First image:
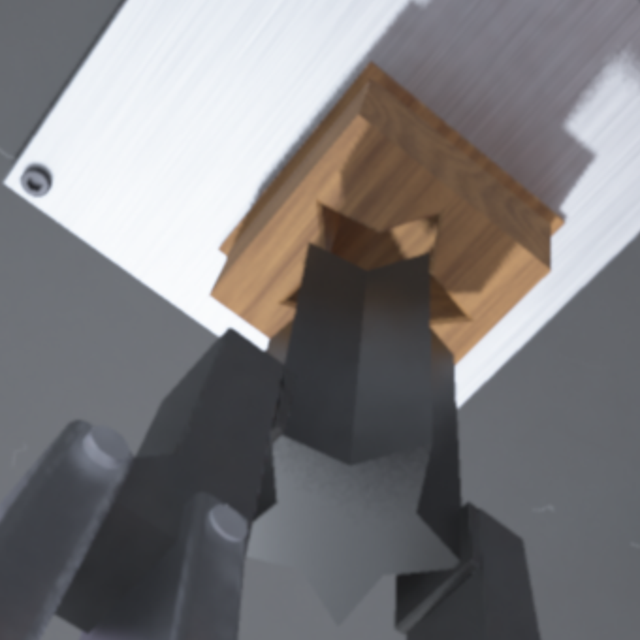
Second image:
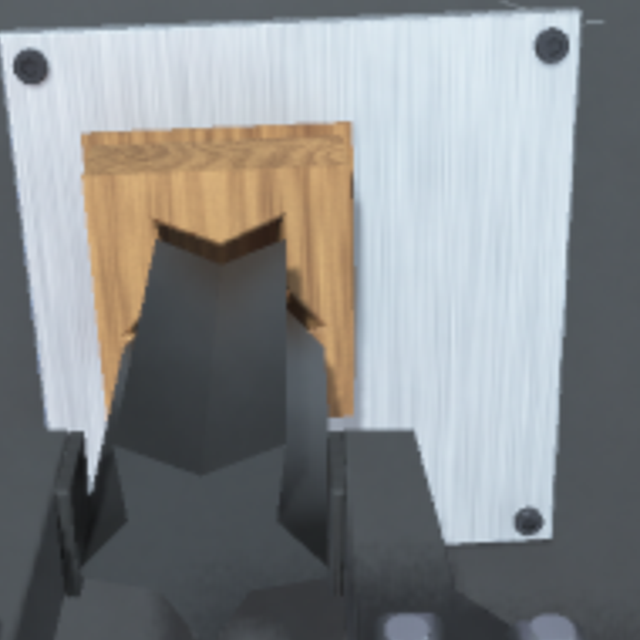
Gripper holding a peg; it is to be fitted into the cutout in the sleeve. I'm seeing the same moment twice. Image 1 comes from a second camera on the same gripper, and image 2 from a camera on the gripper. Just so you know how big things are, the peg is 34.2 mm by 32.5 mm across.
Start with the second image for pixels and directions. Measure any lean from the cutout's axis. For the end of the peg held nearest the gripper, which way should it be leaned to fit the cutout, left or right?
right

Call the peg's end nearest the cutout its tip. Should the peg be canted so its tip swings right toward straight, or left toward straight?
Left

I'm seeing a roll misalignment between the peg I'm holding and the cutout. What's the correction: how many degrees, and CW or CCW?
1.8° CCW

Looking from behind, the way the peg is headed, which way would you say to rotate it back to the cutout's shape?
Counterclockwise.

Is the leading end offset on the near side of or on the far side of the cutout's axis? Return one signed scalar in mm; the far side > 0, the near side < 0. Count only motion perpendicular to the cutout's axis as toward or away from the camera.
-1.7

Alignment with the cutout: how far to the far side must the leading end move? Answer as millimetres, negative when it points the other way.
1.7

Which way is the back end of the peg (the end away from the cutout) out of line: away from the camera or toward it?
Away from the camera
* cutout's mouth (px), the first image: [376, 283]
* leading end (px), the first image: [363, 320]
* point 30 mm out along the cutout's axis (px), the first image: [357, 364]
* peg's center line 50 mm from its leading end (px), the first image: [350, 474]
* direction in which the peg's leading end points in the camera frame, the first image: [-0.01, -0.50, 0.86]
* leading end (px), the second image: [223, 319]
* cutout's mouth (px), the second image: [224, 302]
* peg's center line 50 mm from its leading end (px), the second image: [208, 484]
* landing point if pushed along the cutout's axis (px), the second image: [223, 292]
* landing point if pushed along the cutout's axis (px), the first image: [371, 289]

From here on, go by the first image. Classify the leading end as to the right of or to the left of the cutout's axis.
left
